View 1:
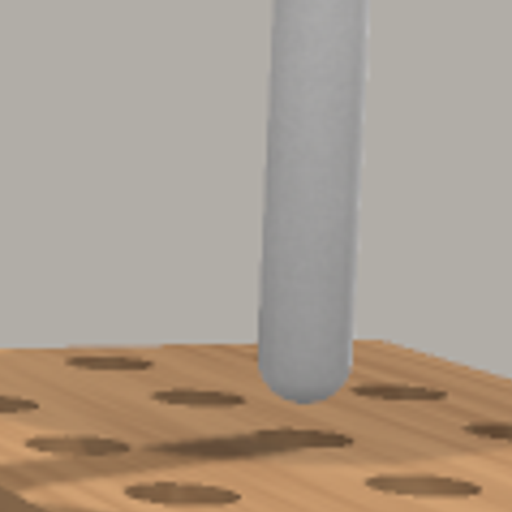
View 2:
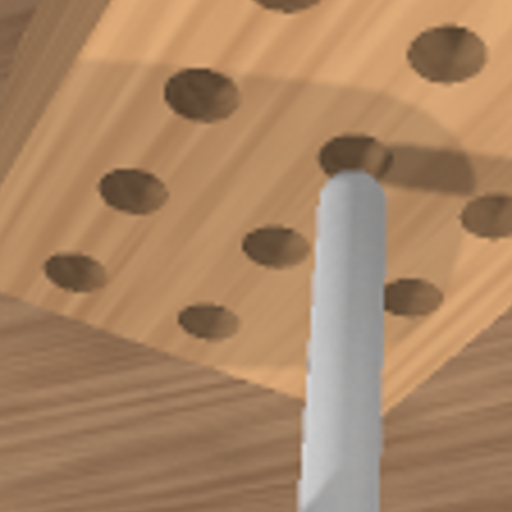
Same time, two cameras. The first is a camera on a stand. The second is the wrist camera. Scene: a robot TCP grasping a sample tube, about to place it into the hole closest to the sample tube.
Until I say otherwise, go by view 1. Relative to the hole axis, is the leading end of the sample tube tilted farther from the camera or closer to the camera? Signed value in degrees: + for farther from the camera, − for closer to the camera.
0
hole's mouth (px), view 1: (300, 438)
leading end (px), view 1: (302, 402)
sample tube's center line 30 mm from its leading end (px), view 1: (318, 73)
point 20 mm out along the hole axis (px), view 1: (311, 221)
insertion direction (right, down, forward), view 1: [-0.01, 0.99, 0.13]
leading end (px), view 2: (354, 179)
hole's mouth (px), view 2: (355, 159)
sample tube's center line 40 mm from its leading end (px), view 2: (341, 455)
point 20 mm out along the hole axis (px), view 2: (349, 284)
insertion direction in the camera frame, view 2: [0.03, -0.67, 0.74]
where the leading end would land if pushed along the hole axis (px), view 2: (355, 159)
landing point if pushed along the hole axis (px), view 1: (300, 438)
